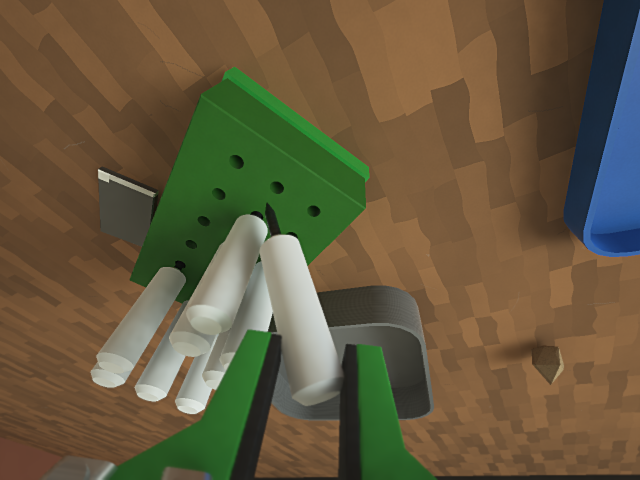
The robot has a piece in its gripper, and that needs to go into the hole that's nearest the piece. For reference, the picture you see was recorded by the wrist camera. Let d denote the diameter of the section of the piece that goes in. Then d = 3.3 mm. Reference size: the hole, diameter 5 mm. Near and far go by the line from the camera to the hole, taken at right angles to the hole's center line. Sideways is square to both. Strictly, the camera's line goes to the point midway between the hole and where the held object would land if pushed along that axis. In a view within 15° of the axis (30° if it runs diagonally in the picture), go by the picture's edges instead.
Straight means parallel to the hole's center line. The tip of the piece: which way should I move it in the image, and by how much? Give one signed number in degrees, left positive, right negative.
-26°

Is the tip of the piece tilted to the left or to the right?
The tip is tilted to the left.

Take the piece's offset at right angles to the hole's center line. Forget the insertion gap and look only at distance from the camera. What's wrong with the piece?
Too far from the camera.

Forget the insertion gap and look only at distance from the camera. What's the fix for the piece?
Move it toward the camera.

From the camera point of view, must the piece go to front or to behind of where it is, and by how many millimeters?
To front, 2.2 mm

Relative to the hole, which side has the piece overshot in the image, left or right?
Left
